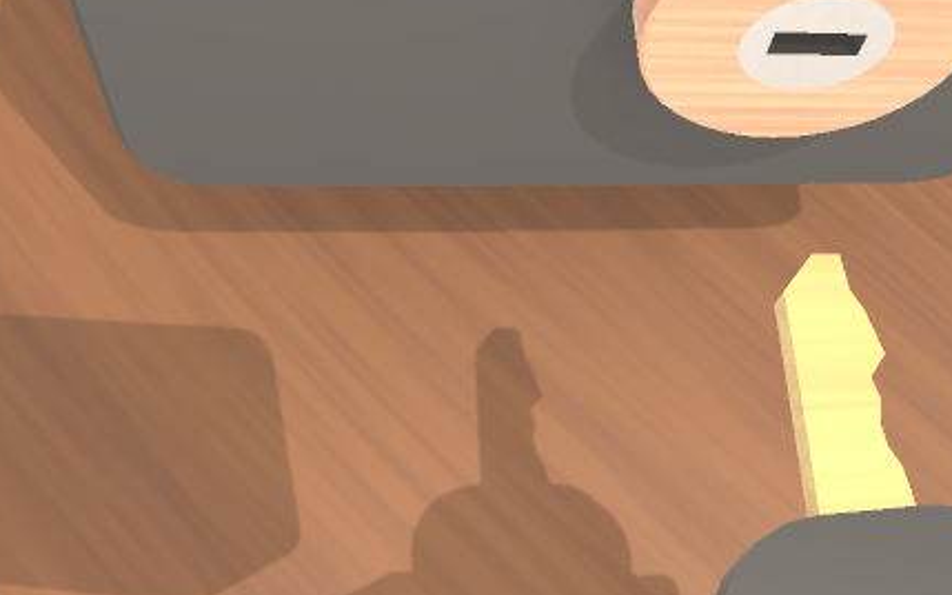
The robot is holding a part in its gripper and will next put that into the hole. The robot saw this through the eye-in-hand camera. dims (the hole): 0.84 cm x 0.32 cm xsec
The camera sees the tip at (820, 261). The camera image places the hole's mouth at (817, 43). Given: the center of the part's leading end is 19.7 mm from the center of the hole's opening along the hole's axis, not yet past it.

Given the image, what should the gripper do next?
Move the part 3.4 mm right and 0.6 mm to the near side. Then guide it straight in.
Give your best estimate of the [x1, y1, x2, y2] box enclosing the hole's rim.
[765, 31, 868, 55]
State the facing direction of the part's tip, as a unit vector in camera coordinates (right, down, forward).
[-0.09, -0.85, 0.52]
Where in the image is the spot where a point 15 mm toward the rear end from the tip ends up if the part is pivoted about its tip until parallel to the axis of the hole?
(853, 445)
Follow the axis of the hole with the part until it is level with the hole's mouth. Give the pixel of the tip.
(779, 56)
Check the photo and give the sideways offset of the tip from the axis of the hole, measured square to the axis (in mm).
3.4
